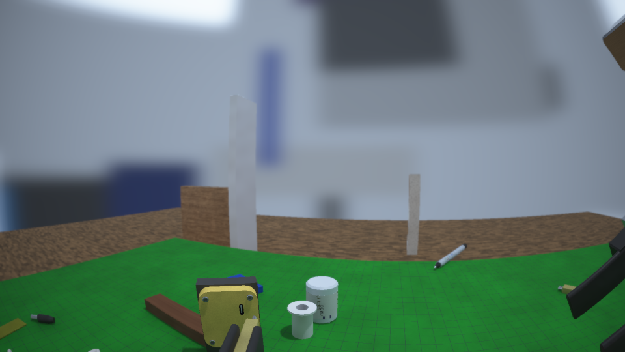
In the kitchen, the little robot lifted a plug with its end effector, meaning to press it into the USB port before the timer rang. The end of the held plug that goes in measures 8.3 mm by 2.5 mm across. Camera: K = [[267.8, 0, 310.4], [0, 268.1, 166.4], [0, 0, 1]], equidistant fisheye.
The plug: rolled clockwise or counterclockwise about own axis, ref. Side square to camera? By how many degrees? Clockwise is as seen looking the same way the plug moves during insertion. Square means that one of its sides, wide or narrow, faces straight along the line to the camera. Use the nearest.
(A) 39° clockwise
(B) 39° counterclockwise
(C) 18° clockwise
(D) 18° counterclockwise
D
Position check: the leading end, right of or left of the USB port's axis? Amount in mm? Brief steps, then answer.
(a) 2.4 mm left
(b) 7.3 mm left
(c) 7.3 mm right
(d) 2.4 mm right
Leading end at (254, 320), USB port at (241, 309)
Gap along the axis ≈ 15.5 mm
Pushed straight in, it lands at (252, 309)
Its miss has a component of 10.3 px right
Scale that way ≈ 1.41 px/mm
Offset = 10.3 / 1.41 = 7.3 mm
Answer: c
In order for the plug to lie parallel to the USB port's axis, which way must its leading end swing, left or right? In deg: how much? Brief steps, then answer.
Leading end at (254, 320)
30 mm back along its center line: (245, 347)
If it were straight, that would be at (261, 347)
The difference has a component of 15.7 px left
At about 1.79 px/mm, that's 15.7 / 1.79 = 8.8 mm
Its tail end leans asin(8.8 / 30) = 17° that way, so its leading end points right
Answer: left, 17°
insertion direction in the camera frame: [-0.31, 0.02, 0.95]
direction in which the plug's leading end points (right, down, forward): [-0.02, 0.00, 1.00]
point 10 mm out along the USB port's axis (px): (242, 316)
